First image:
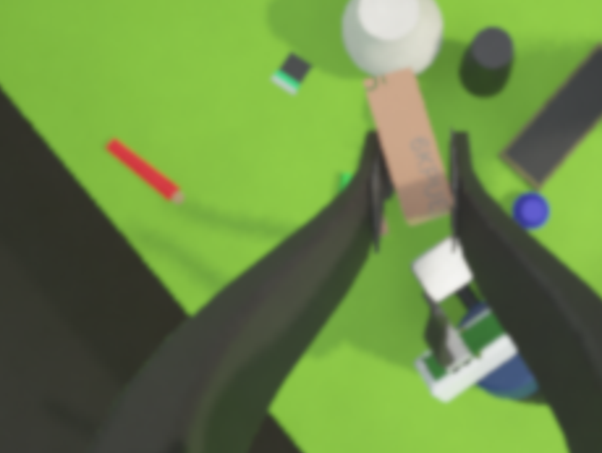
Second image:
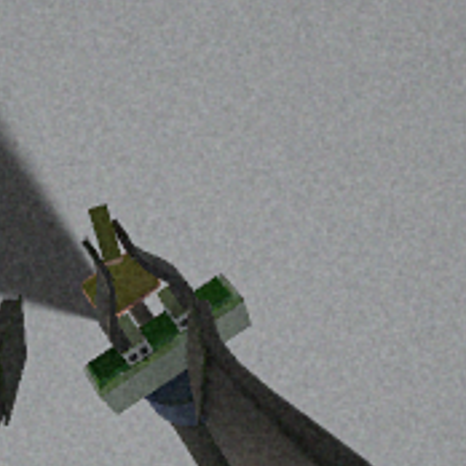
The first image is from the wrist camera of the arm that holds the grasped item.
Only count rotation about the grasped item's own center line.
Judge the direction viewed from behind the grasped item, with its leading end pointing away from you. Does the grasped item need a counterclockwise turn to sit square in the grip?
no
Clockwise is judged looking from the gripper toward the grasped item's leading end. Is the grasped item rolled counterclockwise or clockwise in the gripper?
counterclockwise
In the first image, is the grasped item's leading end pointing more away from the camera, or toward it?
away
